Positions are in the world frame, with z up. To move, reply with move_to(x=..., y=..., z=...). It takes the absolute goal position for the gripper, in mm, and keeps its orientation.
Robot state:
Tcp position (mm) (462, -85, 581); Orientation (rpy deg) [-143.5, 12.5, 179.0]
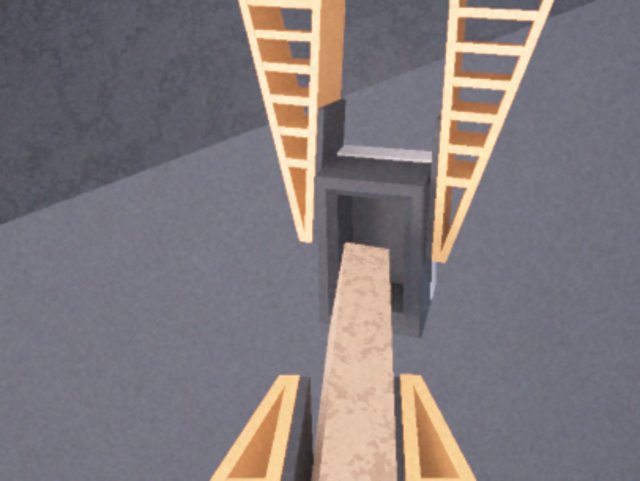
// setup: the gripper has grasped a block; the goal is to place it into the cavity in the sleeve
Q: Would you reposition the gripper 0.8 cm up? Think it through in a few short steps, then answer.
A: Now at (462, -85, 581)
Move by (0, 0, 8)
x: 462 + 0 = 462
y: -85 + 0 = -85
z: 581 + 8 = 589
Answer: move_to(x=462, y=-85, z=589)
